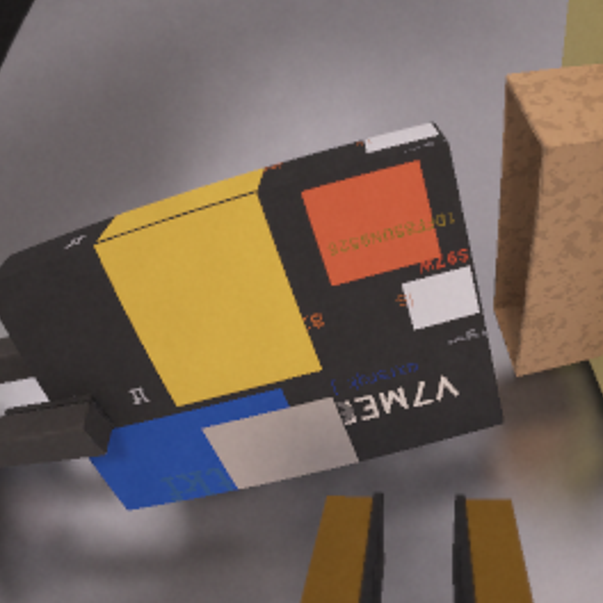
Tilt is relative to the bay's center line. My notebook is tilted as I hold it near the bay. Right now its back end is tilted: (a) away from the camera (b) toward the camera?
a
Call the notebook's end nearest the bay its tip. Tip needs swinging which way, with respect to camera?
Away from the camera.
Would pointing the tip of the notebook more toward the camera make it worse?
Yes
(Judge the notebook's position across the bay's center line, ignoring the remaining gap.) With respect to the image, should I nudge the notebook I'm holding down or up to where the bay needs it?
up
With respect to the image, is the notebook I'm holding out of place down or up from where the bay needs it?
down
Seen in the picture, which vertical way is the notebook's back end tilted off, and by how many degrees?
Down, 3°
